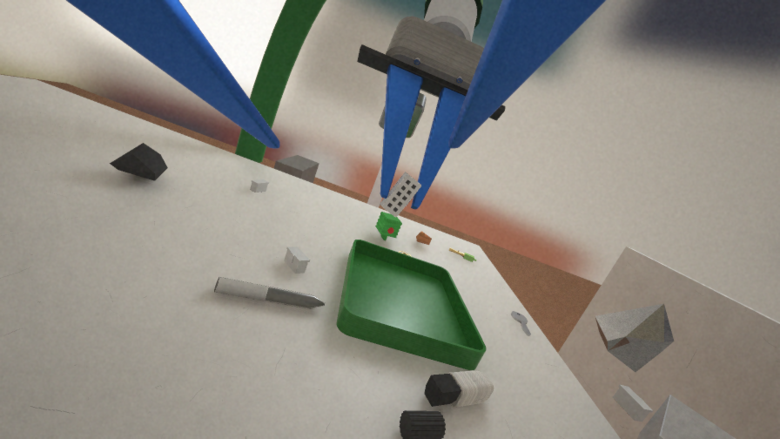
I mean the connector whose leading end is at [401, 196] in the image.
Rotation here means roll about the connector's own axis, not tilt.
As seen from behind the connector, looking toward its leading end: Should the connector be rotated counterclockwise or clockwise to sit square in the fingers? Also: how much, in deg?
clockwise, 18 degrees
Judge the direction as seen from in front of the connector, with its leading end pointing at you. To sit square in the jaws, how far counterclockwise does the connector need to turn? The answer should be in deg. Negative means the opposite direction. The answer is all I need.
+18
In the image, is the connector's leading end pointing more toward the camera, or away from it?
toward
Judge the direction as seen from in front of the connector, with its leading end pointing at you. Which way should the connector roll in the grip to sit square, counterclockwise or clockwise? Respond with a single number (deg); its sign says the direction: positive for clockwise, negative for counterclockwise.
-18
